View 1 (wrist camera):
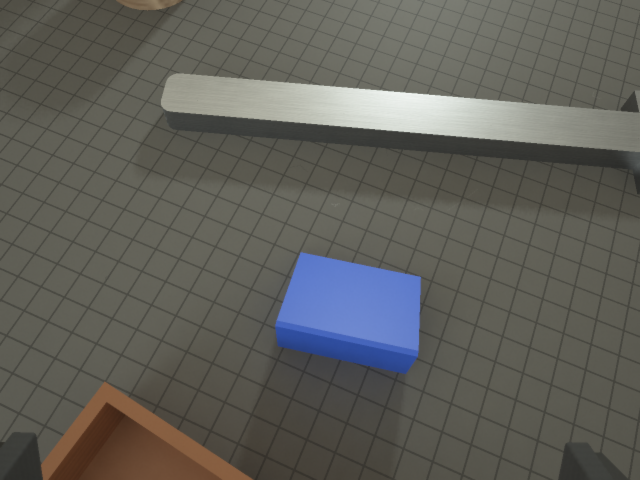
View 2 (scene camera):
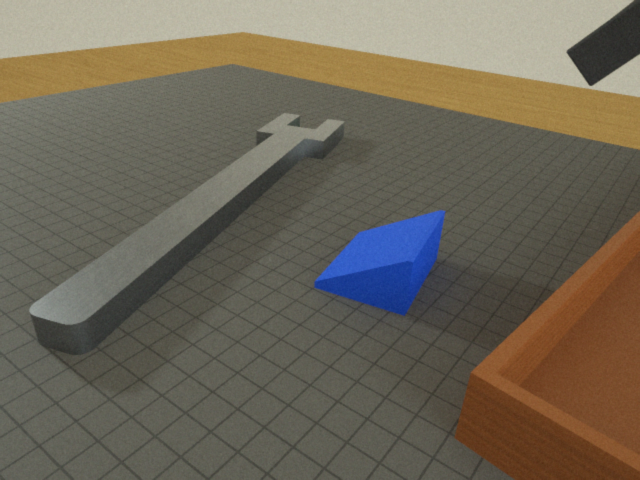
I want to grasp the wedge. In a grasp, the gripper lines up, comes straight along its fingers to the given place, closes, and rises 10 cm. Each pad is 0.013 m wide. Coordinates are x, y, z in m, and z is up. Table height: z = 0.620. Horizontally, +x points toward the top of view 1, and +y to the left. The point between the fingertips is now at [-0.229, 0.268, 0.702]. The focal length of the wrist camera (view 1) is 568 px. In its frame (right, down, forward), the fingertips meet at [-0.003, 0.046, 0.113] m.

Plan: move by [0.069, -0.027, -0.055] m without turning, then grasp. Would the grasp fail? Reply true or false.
true

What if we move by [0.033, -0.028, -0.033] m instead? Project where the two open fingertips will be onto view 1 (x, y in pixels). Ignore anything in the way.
[220, 349] and [588, 357]

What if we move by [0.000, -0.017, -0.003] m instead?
[134, 467] and [633, 476]
